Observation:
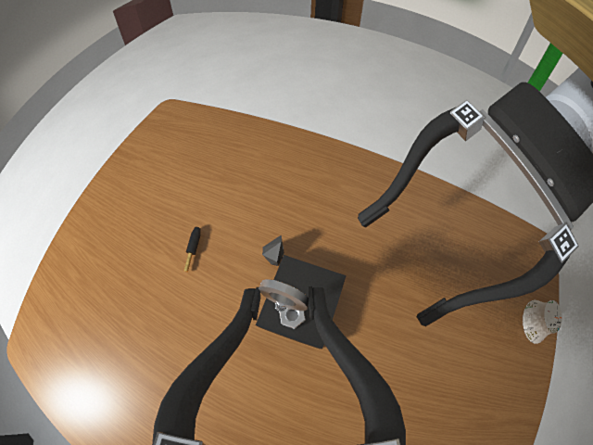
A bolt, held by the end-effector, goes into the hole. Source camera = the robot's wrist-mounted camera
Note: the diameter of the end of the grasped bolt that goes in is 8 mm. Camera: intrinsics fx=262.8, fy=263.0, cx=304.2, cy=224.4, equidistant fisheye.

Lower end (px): [280, 305]
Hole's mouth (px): [292, 314]
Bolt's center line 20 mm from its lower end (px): [283, 298]
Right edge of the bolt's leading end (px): [286, 306]
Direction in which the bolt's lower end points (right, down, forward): [-0.15, 0.51, 0.85]
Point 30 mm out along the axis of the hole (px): [291, 308]
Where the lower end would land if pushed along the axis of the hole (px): [282, 309]
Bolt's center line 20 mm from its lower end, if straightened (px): [278, 300]
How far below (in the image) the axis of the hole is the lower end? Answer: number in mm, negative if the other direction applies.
-3.8
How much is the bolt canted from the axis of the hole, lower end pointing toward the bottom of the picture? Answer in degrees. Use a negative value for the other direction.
4
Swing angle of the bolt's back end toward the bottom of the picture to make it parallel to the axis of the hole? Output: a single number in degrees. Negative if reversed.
4
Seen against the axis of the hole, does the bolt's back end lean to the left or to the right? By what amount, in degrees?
7° right
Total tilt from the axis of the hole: 8°
